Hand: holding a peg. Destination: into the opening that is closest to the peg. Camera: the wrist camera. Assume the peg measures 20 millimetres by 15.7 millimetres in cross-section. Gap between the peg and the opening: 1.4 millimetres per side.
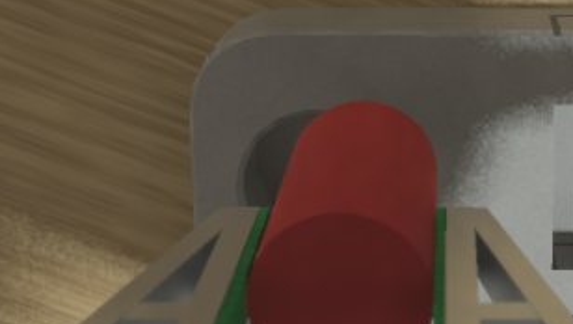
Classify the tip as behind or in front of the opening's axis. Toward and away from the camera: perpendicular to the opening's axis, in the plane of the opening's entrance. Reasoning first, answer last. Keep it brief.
Tip at (364, 171), opening at (318, 188)
Gap along the axis ≈ 14.6 mm
Pushed straight in, it lands at (371, 134)
Its miss has a component of 64.7 px toward the viewer
Scale that way ≈ 6.4 px/mm
Offset = 64.7 / 6.4 = 10.1 mm
=> In front

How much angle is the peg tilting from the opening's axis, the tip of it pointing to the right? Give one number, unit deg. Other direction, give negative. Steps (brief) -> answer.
Tip at (364, 171)
30 mm back along its center line: (345, 272)
If it were straight, that would be at (344, 272)
The difference has a component of 1.6 px to the right
At about 8.97 px/mm, that's 1.6 / 8.97 = 0.2 mm
Its rear end leans asin(0.2 / 30) = 0° that way
=> 0

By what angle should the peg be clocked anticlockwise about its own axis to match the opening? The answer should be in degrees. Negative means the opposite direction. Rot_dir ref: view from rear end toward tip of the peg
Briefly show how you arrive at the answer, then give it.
Across its tip, its midline runs from (291, 171) to (436, 171)
Matched to the opening, that would run from (291, 171) to (436, 171)
So it's rolled about 0°
=> 0

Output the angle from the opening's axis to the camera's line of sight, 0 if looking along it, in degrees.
23

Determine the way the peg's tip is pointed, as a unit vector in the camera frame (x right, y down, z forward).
[0.00, -0.17, 0.99]

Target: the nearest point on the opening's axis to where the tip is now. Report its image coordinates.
(306, 229)

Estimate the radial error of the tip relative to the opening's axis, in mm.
11.6
